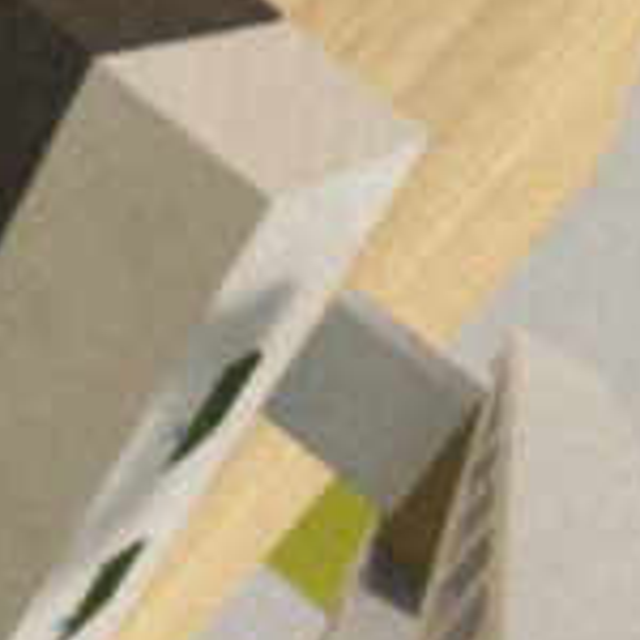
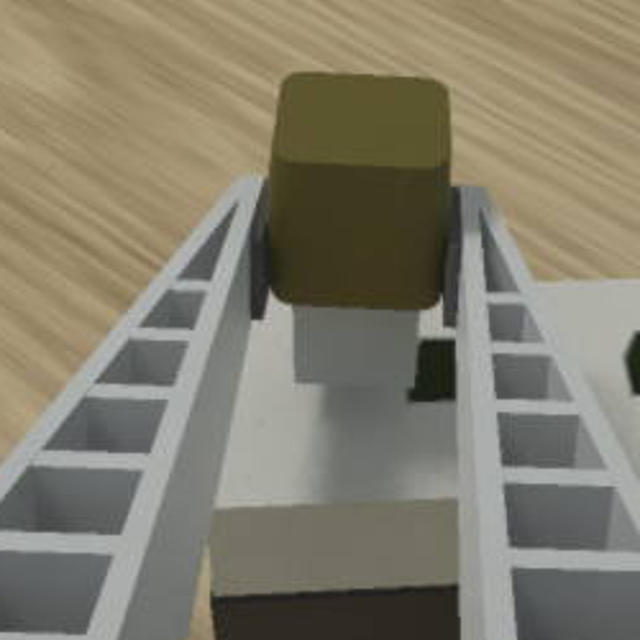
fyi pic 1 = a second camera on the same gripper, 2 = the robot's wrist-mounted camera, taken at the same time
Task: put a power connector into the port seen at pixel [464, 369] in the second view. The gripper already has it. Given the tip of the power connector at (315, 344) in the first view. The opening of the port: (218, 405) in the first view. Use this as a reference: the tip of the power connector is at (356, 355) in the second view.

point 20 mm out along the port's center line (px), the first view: (370, 527)
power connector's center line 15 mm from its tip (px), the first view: (435, 441)
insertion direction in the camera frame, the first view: [-0.78, -0.62, 0.03]
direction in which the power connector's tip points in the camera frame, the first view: [-0.78, -0.63, 0.03]
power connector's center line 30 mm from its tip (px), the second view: (361, 175)
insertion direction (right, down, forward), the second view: [-0.06, 0.72, 0.69]
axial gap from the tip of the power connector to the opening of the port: 5.5 mm
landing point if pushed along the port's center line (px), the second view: (356, 383)
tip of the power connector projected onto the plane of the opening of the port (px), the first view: (271, 309)
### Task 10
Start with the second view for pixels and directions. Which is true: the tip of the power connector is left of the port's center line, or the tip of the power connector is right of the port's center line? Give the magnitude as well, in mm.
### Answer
left, 13.4 mm
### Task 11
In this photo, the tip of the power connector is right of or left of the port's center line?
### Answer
left
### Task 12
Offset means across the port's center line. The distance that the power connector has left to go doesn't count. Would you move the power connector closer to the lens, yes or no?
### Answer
No
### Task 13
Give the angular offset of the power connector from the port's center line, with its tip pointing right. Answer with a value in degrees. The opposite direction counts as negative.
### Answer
0
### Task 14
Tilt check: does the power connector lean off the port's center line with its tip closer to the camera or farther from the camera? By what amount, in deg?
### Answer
0°
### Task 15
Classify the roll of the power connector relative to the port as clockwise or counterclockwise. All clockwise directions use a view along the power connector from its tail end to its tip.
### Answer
clockwise
